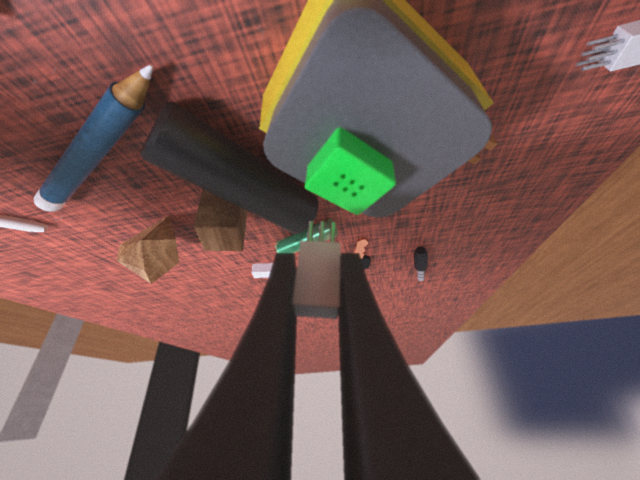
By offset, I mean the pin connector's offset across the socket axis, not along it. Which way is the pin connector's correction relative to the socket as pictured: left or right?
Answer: Right
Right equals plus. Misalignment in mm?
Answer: -7.9 mm
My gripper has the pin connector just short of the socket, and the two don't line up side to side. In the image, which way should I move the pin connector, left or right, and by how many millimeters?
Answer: Right, 7.9 mm
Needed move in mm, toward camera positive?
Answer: 11.5 mm
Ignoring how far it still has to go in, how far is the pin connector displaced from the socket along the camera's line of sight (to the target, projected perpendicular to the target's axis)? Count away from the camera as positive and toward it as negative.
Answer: +11.5 mm
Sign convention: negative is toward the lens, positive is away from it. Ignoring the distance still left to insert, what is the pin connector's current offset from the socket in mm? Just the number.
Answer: 11.5
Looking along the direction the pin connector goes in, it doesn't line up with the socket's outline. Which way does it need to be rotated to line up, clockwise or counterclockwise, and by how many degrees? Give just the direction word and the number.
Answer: clockwise 33.0
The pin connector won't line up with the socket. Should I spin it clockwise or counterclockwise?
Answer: Spin it 33.0° clockwise.
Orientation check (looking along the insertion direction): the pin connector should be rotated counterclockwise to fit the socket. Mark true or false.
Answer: False
